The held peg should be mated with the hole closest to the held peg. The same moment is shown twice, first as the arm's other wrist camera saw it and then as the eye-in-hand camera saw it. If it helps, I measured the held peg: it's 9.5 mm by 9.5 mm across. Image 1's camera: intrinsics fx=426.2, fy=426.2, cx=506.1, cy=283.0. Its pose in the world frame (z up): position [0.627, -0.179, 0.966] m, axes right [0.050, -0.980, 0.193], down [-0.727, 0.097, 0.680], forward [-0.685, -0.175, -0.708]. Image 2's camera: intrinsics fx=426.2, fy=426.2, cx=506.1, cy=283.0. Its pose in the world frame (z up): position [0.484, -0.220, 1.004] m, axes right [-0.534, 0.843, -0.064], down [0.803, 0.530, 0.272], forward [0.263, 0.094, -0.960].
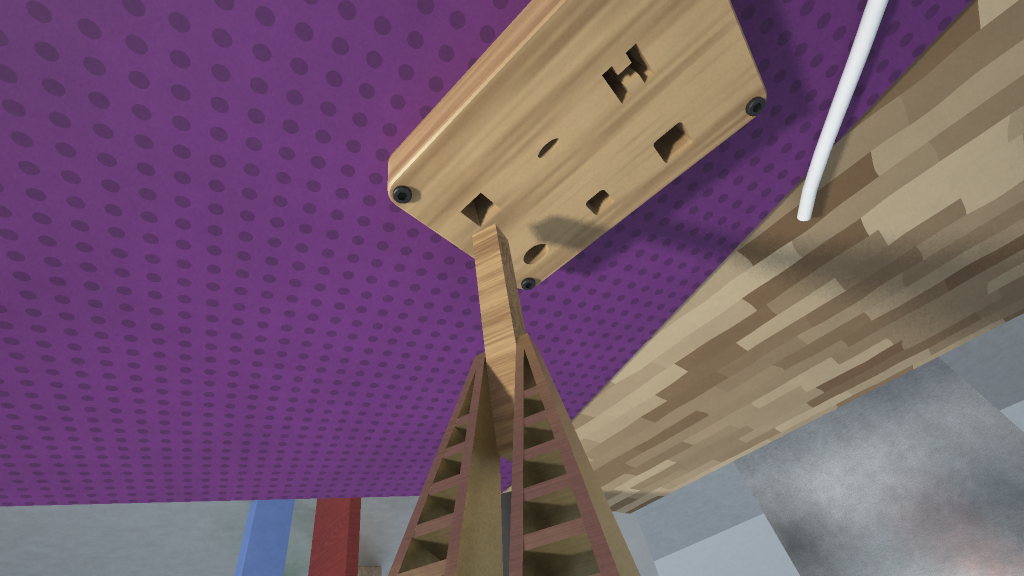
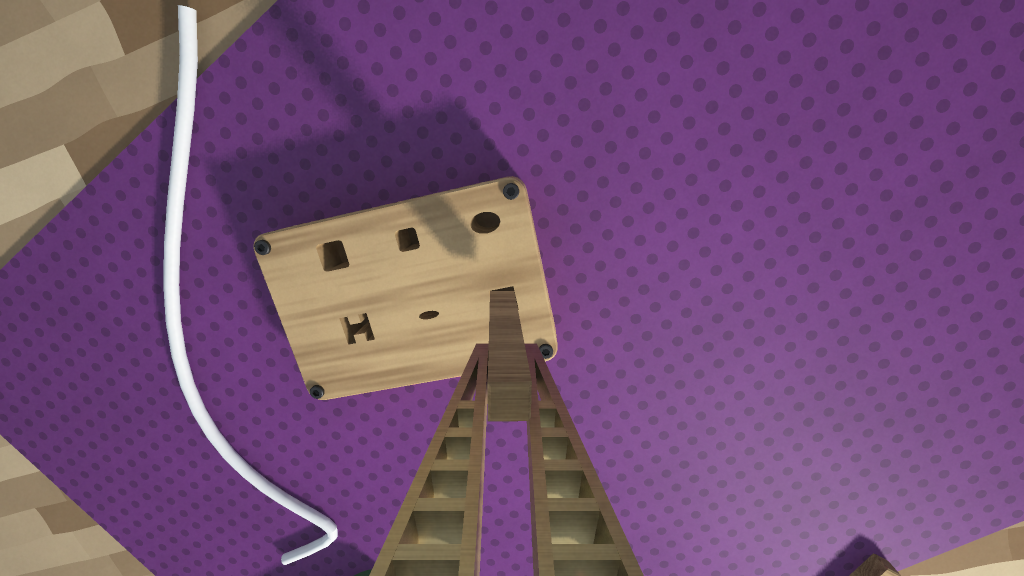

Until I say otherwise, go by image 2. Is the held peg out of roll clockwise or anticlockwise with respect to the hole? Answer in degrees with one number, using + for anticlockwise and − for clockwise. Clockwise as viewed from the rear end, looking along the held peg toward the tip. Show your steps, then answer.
Across its tip, its midline runs from (491, 302) to (512, 302)
Matched to the hole, that would run from (492, 304) to (512, 299)
So it's rolled about 13° clockwise
So: -13
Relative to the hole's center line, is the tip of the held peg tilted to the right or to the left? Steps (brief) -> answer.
Tip at (502, 302)
50 mm back along its center line: (505, 352)
If it were straight, that would be at (488, 358)
The difference has a component of 15.3 px to the right
At about 3.58 px/mm, that's 15.3 / 3.58 = 4.3 mm
Its rear end leans asin(4.3 / 50) = 5° that way, so its tip points to the left
So: Left
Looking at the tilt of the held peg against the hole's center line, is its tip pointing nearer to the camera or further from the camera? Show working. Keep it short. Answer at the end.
If it were straight, the held peg would be seen about 19° from end-on
It's seen about 16° from end-on
Its rear end leans 19 - 16 = 3° nearer to the camera, so its tip points further from the camera
So: Further
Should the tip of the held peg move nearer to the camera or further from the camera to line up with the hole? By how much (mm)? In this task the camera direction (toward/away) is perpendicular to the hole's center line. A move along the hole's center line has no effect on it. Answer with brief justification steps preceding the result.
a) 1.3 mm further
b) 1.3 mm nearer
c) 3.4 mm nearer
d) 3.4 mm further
Image 2: tip at (502, 302), hole at (503, 300)
Image 1: tip at (490, 236), hole at (480, 210)
Let g be the gap along the axis, d the offset away from image 2's camera, and s the offset to the right in image 2
s ≈ -0.5 mm
In image 2 it looks 0.7 mm out along the axis: 0.32 g + 0.95 d = 0.7
In image 1 it looks 9.7 mm out along the axis: 0.57 g - 0.82 d + 0.1 s = 9.7
Solving: g = 12.2 mm, d = -3.4 mm
So: d
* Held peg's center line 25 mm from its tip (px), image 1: (498, 288)
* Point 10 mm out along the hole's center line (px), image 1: (484, 226)
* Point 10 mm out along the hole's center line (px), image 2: (501, 308)
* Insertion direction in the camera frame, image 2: [0.06, -0.27, 0.96]
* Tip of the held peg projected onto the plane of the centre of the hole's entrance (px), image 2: (504, 292)
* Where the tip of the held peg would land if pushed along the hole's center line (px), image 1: (484, 216)
